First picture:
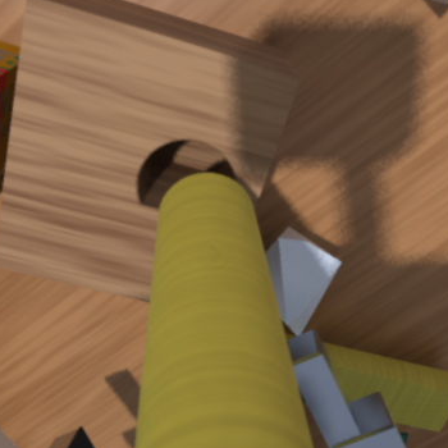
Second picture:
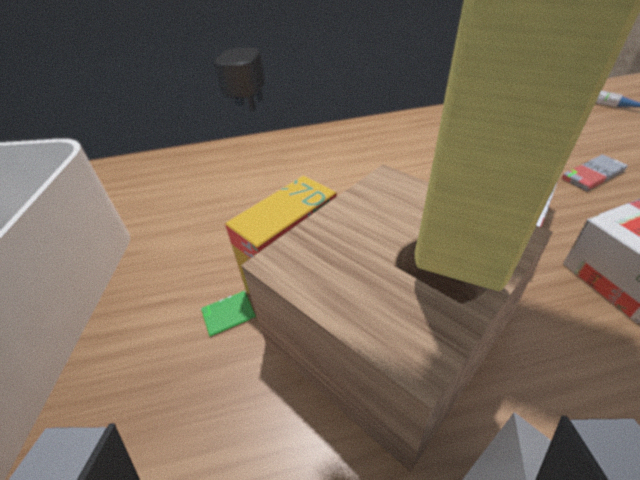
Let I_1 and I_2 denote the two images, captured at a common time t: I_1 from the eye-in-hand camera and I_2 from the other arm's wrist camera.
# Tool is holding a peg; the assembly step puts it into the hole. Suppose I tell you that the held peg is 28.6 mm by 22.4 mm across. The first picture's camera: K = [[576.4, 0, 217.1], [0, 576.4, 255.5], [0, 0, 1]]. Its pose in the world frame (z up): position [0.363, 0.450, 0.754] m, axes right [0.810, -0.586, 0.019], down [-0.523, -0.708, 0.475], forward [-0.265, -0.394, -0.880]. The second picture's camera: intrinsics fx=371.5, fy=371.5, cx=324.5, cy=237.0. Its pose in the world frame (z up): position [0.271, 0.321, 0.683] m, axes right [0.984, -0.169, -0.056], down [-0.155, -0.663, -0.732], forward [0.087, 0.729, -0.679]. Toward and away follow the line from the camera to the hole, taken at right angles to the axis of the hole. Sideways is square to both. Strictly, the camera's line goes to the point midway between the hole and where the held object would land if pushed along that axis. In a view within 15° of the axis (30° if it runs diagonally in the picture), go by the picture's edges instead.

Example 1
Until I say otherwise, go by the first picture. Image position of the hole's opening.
[187, 189]
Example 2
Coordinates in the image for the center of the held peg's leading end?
[206, 218]
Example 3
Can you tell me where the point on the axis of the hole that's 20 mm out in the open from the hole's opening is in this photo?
[185, 215]
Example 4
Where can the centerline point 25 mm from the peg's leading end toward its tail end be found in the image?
[209, 258]
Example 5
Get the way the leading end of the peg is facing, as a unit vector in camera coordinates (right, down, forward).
[-0.05, -0.48, 0.88]
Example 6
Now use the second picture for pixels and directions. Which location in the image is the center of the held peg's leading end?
[461, 260]
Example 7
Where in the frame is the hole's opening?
[440, 267]
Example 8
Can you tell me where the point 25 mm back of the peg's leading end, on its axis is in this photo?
[483, 195]
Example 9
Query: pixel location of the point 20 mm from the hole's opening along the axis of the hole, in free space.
[451, 223]
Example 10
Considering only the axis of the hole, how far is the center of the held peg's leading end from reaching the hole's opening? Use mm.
10.7 mm
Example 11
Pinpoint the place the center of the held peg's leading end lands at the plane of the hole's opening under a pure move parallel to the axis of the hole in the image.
[455, 282]
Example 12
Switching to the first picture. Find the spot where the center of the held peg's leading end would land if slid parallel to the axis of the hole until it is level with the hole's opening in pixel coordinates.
[206, 203]
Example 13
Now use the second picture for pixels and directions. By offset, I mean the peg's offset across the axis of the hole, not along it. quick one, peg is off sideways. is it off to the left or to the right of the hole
to the right
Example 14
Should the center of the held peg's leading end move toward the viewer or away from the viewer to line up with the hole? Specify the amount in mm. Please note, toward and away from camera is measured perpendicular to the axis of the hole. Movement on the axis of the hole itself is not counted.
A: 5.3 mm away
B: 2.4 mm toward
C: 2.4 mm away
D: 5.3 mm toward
A
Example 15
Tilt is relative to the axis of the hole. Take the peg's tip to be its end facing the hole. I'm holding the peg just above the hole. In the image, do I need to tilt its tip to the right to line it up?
Yes
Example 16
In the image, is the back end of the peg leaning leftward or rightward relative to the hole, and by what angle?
Rightward, 1.6°
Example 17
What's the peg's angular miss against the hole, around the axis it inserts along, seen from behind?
18.0 degrees counterclockwise
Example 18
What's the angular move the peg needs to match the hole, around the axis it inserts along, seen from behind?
18.0 degrees clockwise
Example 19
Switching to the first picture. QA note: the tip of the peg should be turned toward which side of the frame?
Right
